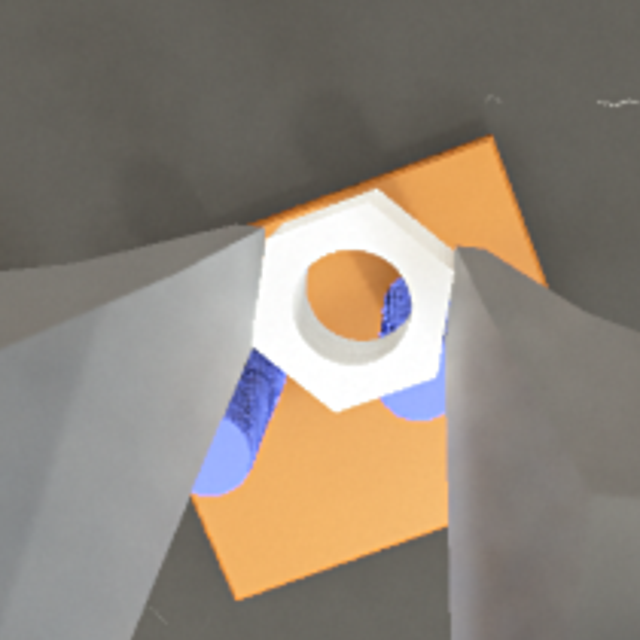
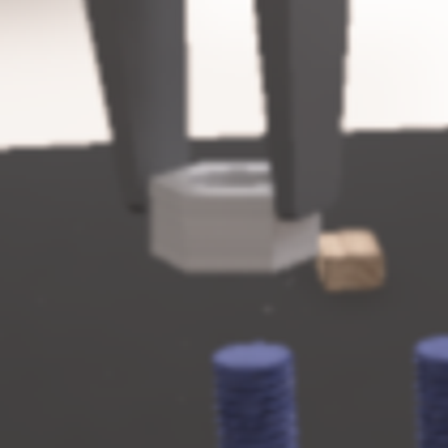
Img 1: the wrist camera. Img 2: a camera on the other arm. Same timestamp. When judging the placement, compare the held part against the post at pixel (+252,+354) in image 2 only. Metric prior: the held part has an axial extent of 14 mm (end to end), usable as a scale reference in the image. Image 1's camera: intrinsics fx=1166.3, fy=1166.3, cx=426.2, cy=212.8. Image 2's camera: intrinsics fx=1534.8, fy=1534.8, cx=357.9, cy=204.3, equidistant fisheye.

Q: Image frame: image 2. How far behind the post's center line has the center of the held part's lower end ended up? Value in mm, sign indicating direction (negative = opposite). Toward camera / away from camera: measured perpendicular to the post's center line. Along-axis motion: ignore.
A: -23

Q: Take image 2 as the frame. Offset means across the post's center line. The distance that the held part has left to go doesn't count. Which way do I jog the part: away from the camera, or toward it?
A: away

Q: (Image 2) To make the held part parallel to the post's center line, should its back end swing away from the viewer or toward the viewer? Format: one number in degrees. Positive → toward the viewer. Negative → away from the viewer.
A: -1.4
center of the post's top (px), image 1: (419, 378)
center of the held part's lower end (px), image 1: (361, 286)
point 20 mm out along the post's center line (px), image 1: (418, 417)
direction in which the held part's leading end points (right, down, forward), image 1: [0.04, -0.15, 0.99]
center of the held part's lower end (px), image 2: (235, 254)
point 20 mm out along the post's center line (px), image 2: (246, 254)
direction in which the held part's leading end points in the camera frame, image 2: [0.00, 0.98, 0.21]
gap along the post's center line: 25 mm
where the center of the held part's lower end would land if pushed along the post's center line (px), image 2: (244, 392)
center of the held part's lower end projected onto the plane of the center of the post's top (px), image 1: (369, 253)

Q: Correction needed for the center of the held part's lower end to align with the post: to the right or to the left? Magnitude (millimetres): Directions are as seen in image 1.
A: 8 mm right

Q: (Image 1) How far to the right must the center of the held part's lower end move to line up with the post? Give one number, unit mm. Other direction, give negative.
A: 8

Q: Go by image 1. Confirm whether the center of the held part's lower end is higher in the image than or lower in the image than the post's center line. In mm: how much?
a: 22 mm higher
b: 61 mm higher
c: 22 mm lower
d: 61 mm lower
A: a

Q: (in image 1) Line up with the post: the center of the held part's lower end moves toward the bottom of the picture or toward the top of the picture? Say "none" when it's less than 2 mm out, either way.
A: down
